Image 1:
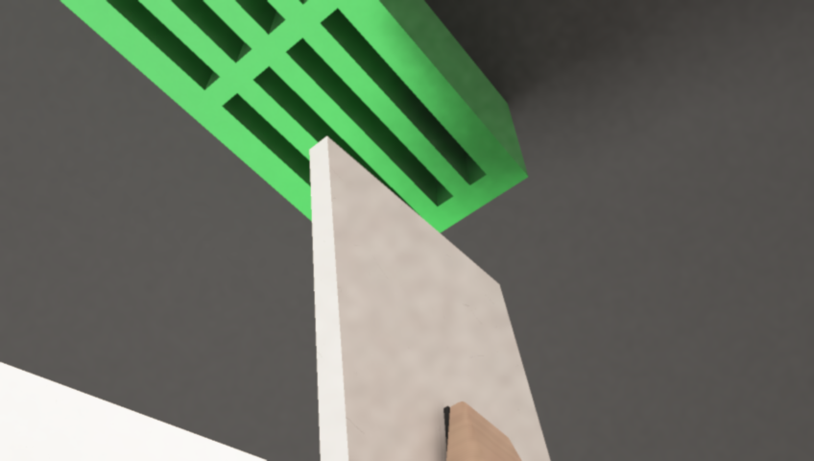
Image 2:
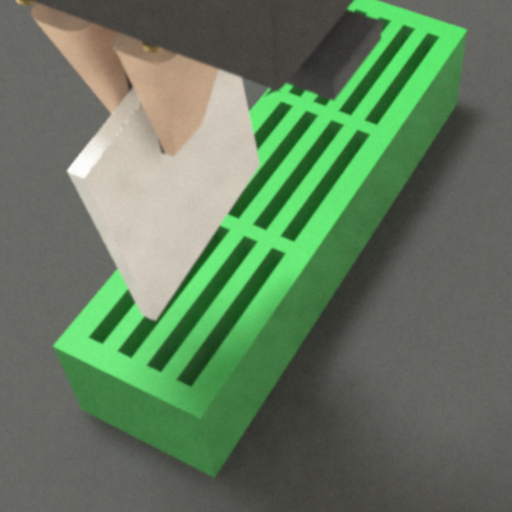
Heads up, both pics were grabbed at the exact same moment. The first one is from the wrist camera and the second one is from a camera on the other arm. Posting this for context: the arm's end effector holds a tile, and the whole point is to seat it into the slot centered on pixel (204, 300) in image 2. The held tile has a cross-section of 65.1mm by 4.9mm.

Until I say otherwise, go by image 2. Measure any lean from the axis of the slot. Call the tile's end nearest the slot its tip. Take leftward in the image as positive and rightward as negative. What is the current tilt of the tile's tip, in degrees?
-5°

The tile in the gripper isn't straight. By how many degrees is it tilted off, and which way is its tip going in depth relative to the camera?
7°, tip away from the camera

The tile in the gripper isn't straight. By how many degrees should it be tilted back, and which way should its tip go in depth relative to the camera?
7°, tip toward the camera

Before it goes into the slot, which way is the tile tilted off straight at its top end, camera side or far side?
Camera side

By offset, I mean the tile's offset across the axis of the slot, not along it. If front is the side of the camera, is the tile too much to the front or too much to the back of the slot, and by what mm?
Too much to the front, 9.4 mm.

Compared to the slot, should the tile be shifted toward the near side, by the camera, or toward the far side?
Toward the far side, 9.4 mm.

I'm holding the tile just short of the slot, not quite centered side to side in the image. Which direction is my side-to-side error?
Rightward.

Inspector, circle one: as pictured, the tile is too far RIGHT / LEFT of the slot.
Right

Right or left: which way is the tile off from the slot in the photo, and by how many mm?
Right, 3.5 mm
